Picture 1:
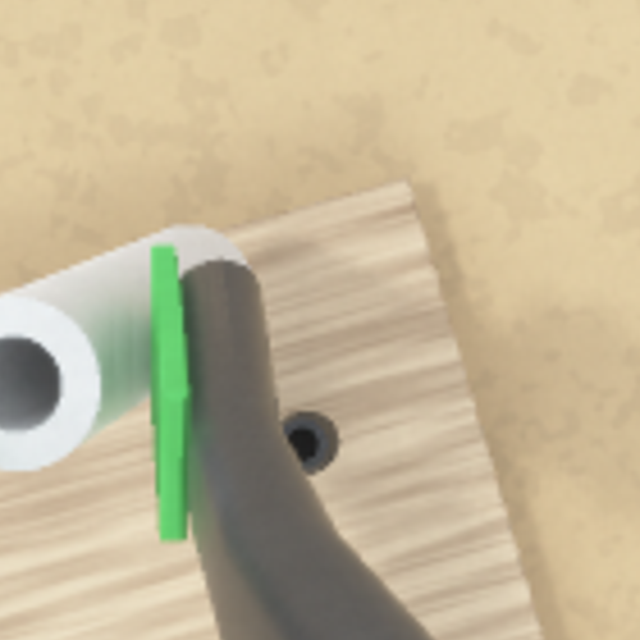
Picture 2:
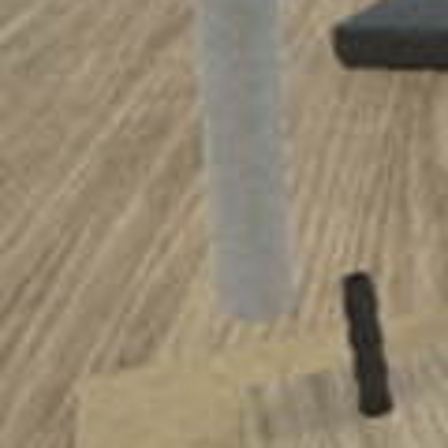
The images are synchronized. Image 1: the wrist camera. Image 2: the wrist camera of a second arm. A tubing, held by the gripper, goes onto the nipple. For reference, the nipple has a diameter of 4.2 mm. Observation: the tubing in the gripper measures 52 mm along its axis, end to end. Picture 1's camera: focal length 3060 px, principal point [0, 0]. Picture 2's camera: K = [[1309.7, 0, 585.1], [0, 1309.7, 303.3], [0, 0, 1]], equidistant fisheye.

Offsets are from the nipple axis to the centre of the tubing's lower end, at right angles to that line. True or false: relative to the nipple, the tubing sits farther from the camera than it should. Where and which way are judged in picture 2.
False

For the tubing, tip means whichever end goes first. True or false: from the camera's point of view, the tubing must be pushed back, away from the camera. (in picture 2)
True

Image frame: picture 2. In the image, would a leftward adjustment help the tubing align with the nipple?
No

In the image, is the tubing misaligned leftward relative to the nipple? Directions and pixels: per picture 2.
Yes

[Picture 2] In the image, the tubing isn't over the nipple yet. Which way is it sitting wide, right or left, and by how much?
Left, 11.2 mm

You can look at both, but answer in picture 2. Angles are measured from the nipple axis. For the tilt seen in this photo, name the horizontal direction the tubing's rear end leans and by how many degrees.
Right, 6°

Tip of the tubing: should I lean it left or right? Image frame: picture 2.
Right.

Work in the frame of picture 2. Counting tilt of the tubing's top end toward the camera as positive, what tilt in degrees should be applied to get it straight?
-7°

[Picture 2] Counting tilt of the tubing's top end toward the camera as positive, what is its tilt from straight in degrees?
7°
